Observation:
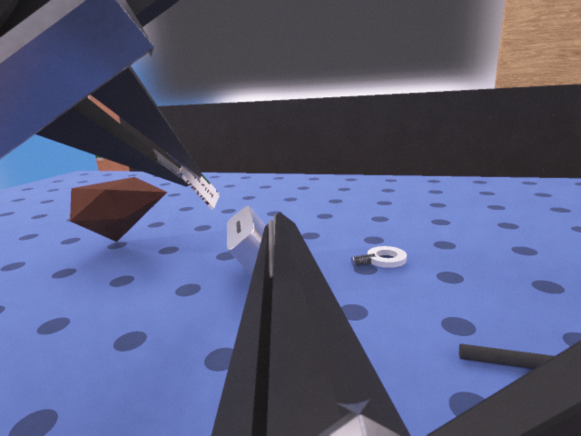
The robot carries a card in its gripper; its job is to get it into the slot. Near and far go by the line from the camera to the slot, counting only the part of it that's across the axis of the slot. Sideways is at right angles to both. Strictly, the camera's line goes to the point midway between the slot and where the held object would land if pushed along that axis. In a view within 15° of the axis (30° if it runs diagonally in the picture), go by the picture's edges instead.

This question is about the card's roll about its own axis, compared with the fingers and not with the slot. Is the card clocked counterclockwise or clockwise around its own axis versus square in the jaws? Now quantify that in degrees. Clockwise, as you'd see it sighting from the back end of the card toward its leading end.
Clockwise, 12 deg

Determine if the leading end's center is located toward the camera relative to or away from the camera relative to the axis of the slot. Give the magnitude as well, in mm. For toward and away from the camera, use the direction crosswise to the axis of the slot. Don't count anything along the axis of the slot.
Can't tell exactly from this view: probably between 8.0 mm toward and 3.0 mm away. A closer look or another angle would help.

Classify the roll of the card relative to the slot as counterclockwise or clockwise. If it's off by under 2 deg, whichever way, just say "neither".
Clockwise

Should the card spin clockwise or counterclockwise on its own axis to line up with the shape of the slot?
Counterclockwise

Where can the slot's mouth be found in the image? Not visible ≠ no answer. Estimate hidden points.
(238, 226)

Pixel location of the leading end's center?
(216, 201)

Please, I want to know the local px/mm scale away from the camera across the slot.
0.4

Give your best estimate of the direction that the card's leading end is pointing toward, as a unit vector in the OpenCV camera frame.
[0.59, 0.72, 0.36]

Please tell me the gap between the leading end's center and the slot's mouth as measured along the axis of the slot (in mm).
23.4 mm

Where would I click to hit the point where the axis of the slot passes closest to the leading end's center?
(216, 201)

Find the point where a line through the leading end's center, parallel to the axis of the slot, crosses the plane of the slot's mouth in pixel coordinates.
(238, 226)

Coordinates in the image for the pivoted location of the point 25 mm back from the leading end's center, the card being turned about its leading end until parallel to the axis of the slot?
(190, 173)
